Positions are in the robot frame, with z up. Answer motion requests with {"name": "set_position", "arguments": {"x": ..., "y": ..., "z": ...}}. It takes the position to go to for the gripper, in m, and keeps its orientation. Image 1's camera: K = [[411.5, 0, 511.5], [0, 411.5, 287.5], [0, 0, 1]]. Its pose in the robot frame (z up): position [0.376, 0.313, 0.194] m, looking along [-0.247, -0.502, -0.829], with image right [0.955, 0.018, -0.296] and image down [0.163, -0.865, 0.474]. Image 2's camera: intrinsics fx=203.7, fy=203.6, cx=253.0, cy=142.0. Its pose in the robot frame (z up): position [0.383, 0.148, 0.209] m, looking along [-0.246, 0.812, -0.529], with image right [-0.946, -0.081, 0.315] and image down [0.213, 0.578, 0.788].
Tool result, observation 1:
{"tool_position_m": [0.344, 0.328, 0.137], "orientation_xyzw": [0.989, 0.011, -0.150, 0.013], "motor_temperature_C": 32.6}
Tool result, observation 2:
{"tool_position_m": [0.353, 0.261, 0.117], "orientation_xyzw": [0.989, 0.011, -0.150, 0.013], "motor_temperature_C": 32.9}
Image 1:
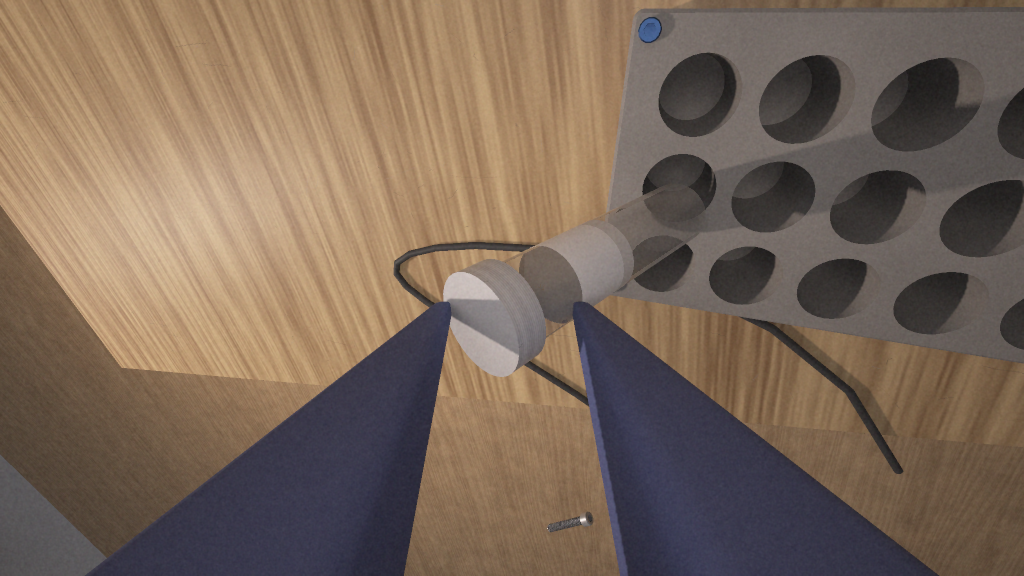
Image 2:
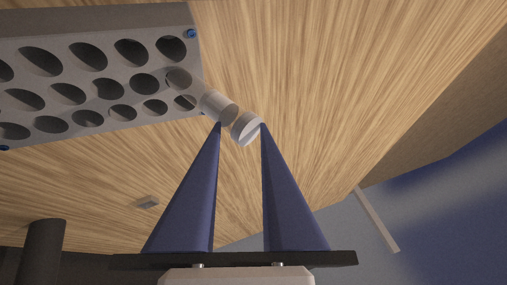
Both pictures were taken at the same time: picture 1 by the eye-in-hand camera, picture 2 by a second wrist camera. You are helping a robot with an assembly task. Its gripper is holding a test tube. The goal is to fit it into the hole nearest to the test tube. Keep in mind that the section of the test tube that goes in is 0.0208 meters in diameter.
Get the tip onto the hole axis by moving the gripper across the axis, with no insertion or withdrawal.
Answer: {"name": "set_position", "arguments": {"x": 0.352, "y": 0.268, "z": 0.117}}
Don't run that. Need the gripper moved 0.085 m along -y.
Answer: {"name": "set_position", "arguments": {"x": 0.353, "y": 0.176, "z": 0.117}}
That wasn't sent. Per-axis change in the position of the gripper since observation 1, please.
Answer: [0.009, -0.067, -0.020]
